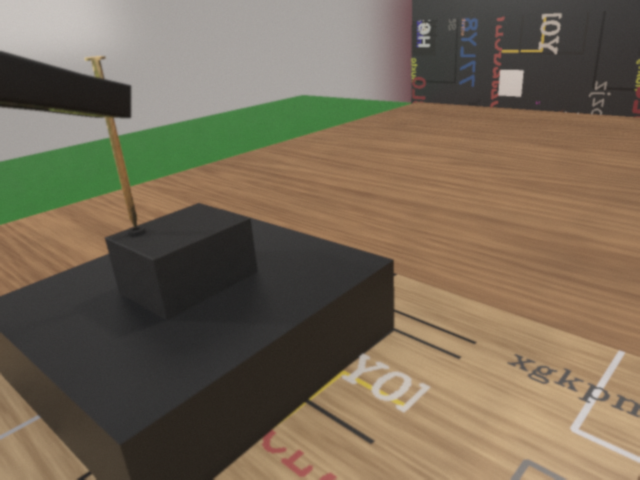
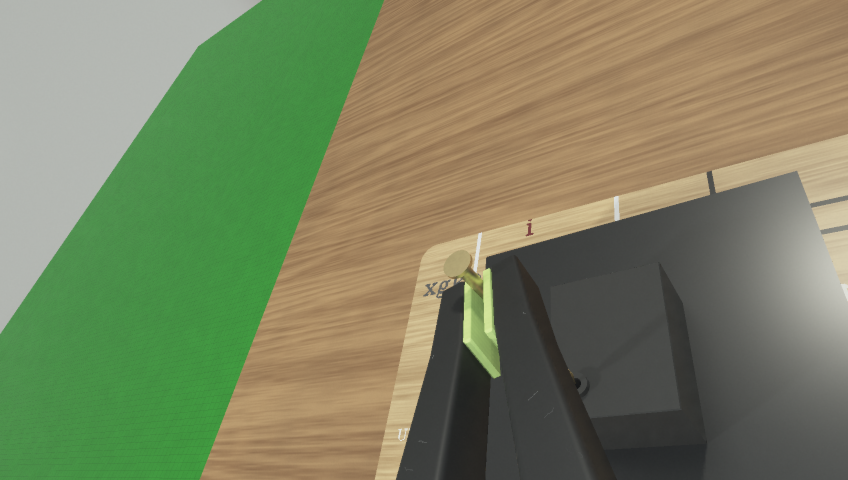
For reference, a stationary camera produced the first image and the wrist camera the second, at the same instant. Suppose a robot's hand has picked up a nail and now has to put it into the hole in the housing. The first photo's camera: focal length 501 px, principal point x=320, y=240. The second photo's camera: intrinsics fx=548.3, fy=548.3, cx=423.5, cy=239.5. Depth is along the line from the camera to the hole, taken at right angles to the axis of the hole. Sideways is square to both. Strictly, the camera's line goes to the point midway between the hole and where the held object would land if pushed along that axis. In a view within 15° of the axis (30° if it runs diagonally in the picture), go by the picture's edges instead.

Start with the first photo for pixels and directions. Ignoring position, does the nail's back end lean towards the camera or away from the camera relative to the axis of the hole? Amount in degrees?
towards, 1°
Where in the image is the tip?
x=135, y=228
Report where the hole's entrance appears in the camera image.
x=136, y=229
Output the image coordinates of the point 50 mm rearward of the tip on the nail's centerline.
x=107, y=111
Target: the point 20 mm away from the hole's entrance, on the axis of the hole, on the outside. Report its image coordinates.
x=125, y=184
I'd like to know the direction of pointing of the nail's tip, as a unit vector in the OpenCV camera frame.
[0.07, 0.91, 0.42]
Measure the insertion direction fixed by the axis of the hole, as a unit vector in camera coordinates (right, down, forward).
[0.07, 0.91, 0.41]
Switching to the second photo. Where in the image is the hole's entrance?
x=575, y=383
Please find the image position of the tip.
x=574, y=383
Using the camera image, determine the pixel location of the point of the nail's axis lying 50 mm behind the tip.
x=497, y=305
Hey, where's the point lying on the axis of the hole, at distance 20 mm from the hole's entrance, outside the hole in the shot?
x=547, y=355
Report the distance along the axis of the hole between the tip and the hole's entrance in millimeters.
0.2 mm
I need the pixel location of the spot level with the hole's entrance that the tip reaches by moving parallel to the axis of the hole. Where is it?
x=575, y=383
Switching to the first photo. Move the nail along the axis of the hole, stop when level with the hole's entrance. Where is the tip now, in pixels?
x=136, y=229
